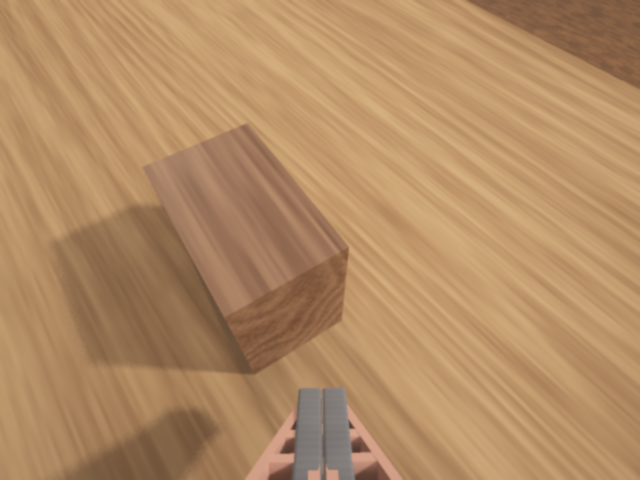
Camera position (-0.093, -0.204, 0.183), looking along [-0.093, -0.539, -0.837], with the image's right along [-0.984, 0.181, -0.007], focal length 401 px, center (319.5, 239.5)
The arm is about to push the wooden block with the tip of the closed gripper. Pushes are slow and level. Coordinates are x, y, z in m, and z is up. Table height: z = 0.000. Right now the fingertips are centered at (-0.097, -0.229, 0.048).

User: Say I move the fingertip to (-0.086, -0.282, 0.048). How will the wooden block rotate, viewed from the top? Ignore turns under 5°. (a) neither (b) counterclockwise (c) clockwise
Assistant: a

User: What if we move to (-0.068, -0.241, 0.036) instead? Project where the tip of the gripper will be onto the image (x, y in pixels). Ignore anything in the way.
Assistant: (232, 391)

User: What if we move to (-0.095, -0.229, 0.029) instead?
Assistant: (314, 416)

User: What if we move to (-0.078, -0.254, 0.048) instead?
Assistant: (254, 341)

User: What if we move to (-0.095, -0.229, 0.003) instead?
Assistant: (317, 427)

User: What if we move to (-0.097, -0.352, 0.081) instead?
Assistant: (267, 78)

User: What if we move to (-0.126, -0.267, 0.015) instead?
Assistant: (370, 316)
